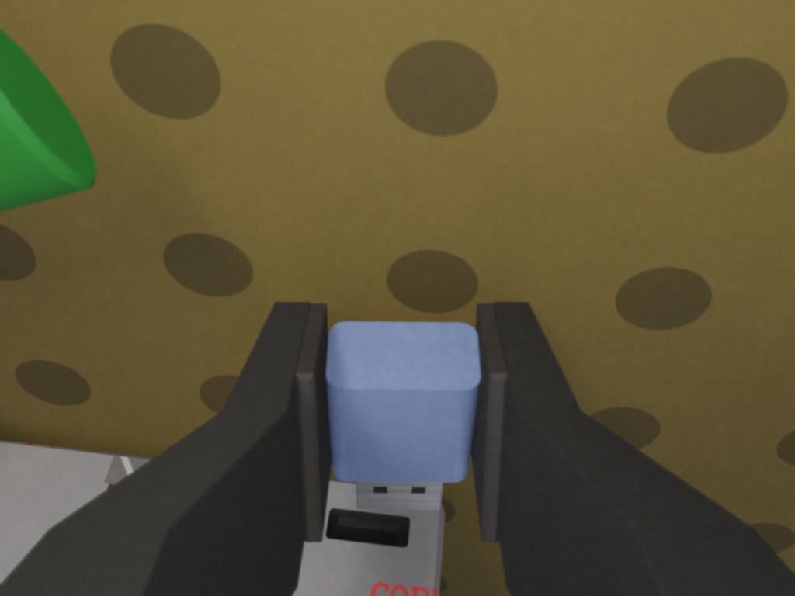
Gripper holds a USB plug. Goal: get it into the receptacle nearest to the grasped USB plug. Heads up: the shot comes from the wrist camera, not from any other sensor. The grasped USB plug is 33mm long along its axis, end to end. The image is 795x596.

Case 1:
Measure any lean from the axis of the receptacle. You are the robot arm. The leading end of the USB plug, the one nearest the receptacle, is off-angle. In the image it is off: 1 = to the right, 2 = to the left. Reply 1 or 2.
1

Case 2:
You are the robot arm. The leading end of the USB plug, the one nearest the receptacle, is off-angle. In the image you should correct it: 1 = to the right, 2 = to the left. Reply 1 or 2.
2

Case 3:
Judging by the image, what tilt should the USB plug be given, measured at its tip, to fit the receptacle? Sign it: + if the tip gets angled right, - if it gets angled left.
-3°

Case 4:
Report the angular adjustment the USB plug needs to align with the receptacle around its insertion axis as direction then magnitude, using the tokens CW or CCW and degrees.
CW 6

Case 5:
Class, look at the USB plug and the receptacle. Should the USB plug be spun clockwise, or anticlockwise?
clockwise

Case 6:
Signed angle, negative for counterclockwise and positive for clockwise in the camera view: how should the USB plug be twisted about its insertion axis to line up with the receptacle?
6°

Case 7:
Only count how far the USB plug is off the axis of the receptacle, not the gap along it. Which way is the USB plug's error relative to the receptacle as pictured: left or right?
Right

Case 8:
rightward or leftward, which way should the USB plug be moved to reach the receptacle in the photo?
leftward
